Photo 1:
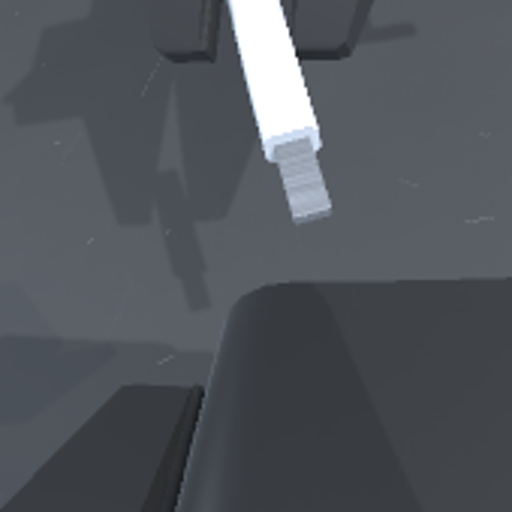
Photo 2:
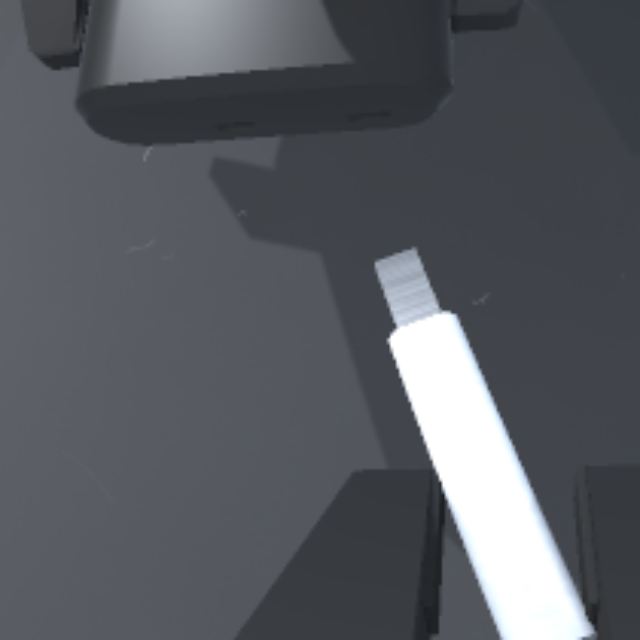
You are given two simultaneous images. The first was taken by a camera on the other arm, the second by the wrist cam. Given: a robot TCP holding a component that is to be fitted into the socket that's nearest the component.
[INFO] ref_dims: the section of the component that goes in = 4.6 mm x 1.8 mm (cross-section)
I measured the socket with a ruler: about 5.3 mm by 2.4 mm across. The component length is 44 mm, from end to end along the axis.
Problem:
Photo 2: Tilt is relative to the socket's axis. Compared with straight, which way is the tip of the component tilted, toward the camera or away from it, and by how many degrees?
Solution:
Away from the camera, 28°

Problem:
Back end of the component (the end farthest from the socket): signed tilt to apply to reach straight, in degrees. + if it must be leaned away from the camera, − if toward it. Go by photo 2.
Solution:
28°

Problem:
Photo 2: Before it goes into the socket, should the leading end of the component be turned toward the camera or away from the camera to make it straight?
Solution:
toward

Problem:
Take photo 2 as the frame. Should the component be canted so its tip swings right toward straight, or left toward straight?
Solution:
Right

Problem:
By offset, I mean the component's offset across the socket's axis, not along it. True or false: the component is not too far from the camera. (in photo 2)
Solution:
True

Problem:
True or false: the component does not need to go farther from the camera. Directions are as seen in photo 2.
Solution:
False

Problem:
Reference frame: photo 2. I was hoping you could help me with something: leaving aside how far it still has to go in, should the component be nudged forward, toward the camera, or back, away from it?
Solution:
back

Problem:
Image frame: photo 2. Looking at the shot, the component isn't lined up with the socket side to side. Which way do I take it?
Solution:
Left

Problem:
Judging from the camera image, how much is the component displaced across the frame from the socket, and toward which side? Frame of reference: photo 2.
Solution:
3 mm toward the right
